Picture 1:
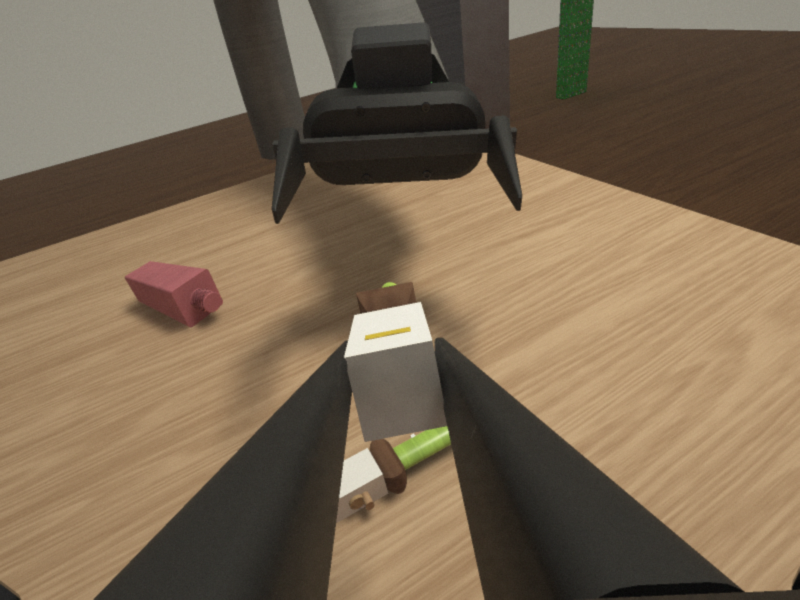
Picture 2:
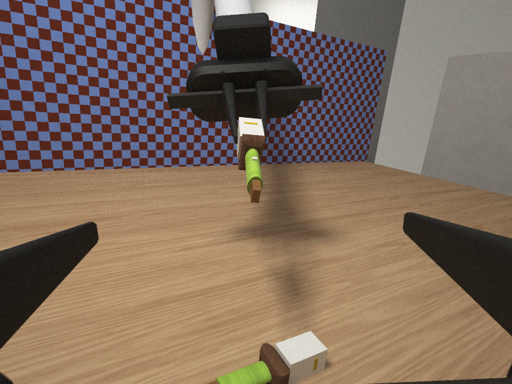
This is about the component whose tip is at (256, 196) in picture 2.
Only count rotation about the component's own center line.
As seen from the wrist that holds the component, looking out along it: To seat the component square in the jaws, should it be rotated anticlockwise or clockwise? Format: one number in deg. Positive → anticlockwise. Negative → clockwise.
-10
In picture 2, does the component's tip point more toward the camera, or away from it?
Toward
